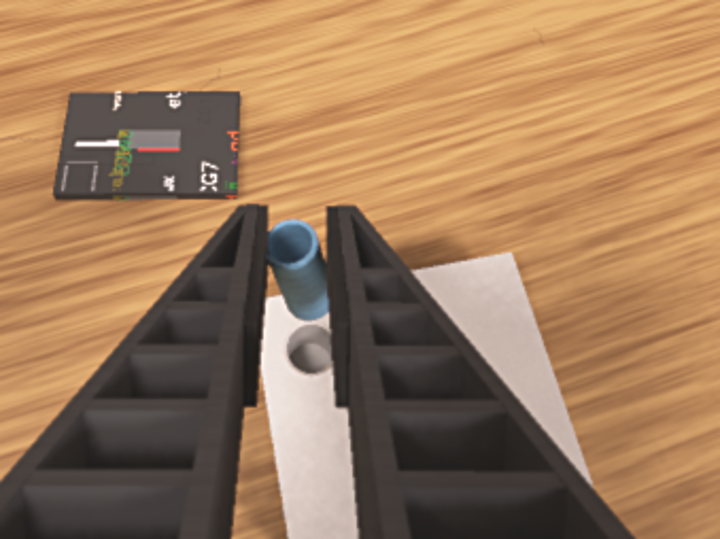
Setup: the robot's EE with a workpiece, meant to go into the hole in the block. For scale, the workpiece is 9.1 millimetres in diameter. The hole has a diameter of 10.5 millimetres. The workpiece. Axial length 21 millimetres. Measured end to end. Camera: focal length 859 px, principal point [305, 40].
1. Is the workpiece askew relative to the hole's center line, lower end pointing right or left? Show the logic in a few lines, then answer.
Lower end at [309, 297]
20 mm back along its center line: [291, 245]
If it were straight, that would be at [311, 255]
The difference has a component of 21.2 px left
At about 6.13 px/mm, that's 21.2 / 6.13 = 3.5 mm
Its top leans asin(3.5 / 20) = 10° that way, so its lower end points right
Answer: Right
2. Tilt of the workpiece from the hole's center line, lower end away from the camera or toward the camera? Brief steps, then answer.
Lower end at [309, 297]
20 mm back along its center line: [291, 245]
If it were straight, that would be at [311, 255]
The difference has a component of 10.0 px away from the camera
At about 5.85 px/mm, that's 10.0 / 5.85 = 1.7 mm
Its top leans asin(1.7 / 20) = 5° that way, so its lower end points toward the camera
Answer: Toward
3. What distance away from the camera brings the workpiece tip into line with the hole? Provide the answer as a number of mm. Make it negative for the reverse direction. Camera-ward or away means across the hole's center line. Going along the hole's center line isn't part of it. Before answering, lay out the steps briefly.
Lower end at [309, 297], hole at [310, 347]
Gap along the axis ≈ 36.7 mm
Pushed straight in, it lands at [307, 354]
Its miss has a component of 7.3 px toward the camera
Scale that way ≈ 4.72 px/mm
Offset = 7.3 / 4.72 = 1.5 mm
Answer: 1.5
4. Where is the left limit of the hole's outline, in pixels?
[286, 345]
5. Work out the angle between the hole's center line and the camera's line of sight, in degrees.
16
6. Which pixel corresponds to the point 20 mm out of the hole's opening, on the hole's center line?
[312, 318]
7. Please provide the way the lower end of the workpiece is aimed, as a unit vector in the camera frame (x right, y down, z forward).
[0.16, 0.65, 0.74]
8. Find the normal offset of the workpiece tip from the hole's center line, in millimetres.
1.7
